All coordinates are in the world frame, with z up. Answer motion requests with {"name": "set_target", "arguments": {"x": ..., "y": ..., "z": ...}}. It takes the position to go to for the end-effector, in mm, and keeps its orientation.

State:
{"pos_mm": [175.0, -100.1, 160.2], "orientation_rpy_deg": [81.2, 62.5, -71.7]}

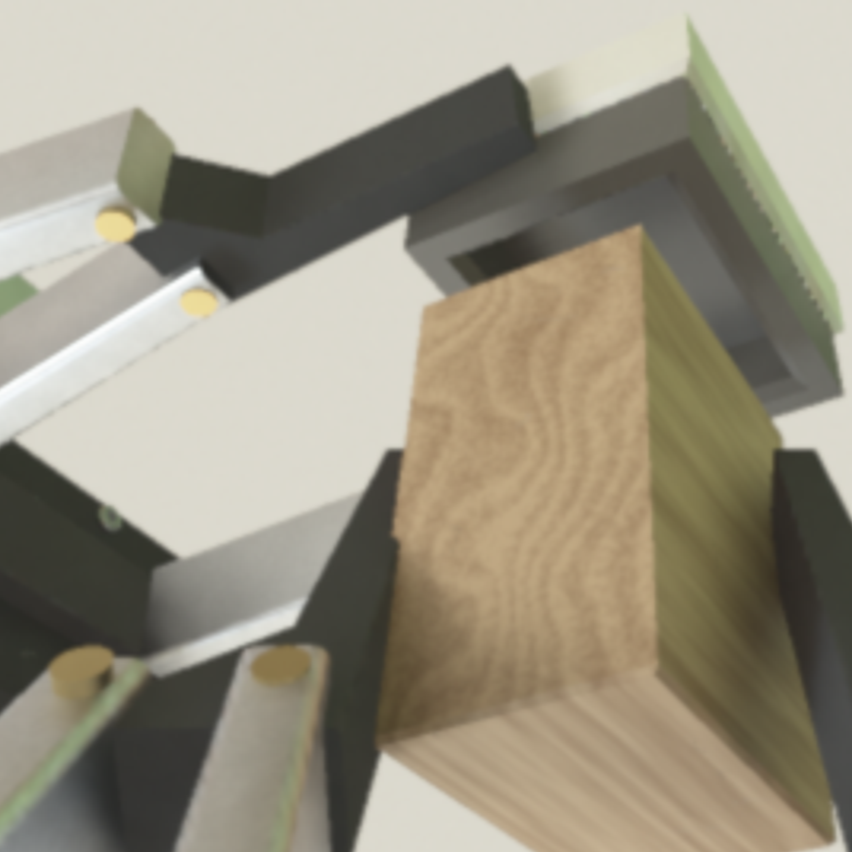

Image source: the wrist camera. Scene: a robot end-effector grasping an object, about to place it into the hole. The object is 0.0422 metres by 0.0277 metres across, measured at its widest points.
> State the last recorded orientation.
[81.2, 62.5, -71.7]
